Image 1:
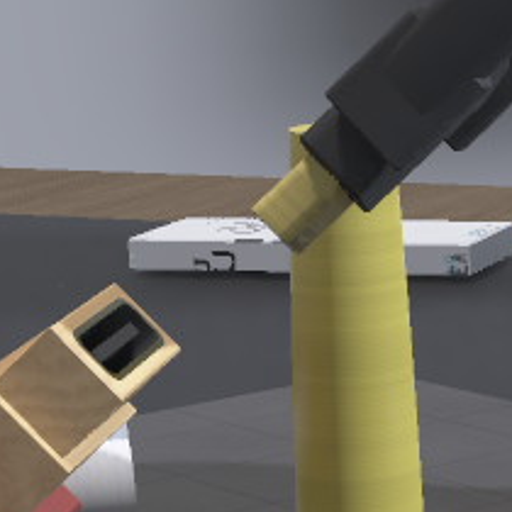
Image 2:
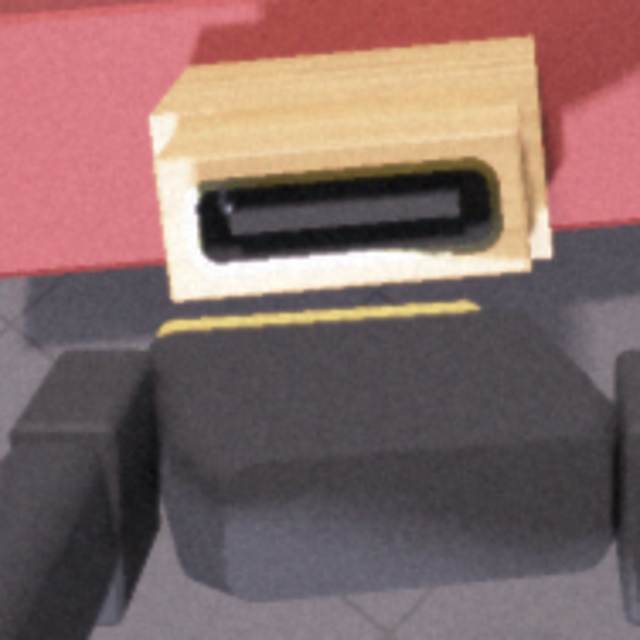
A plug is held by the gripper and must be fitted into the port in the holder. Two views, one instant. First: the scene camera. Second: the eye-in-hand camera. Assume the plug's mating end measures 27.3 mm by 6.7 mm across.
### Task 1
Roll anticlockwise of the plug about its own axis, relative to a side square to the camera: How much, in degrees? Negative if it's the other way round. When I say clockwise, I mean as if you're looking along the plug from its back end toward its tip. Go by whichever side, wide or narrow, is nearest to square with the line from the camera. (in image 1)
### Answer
-6

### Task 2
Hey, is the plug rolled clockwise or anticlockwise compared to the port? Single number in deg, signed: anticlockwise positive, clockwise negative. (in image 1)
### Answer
-5

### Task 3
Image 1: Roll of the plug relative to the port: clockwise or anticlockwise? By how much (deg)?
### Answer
5 degrees clockwise

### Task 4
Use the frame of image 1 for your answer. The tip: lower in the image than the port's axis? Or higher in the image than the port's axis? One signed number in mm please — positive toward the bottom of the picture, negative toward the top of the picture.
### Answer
4.6

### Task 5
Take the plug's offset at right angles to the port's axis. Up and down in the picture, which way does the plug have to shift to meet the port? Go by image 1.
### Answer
Up

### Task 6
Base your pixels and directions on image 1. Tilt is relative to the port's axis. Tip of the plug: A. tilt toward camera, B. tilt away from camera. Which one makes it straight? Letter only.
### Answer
B

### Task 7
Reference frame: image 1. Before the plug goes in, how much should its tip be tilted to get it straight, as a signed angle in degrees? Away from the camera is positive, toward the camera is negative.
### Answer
+14°
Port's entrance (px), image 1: [119, 338]
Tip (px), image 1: [275, 233]
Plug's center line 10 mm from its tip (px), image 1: [326, 184]
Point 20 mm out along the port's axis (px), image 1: [218, 242]
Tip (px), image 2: [322, 348]
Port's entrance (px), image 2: [343, 216]
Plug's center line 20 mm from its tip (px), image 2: [364, 421]
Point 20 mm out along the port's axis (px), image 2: [327, 273]
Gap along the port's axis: 26.9 mm
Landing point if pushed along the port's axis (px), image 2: [345, 263]
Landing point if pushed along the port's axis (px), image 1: [142, 361]
